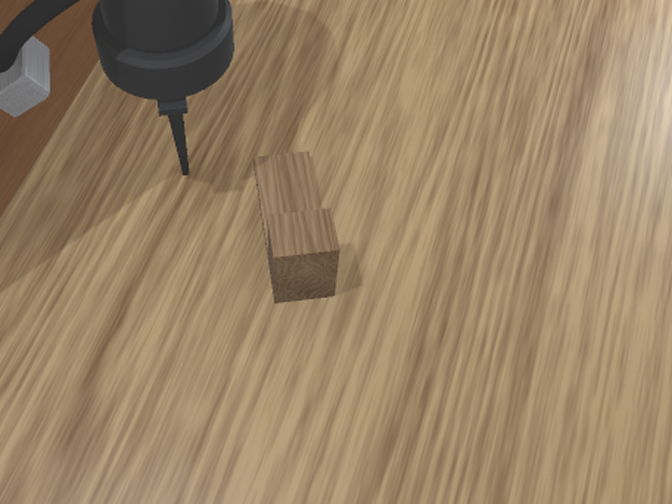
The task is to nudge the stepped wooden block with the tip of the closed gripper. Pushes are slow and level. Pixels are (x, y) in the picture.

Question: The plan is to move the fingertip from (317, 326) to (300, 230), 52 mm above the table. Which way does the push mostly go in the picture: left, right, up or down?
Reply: up

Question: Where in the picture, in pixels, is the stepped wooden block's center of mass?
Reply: (297, 239)

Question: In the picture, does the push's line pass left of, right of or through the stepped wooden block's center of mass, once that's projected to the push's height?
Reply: Through it

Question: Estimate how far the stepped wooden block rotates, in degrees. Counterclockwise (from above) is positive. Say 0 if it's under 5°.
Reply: 0
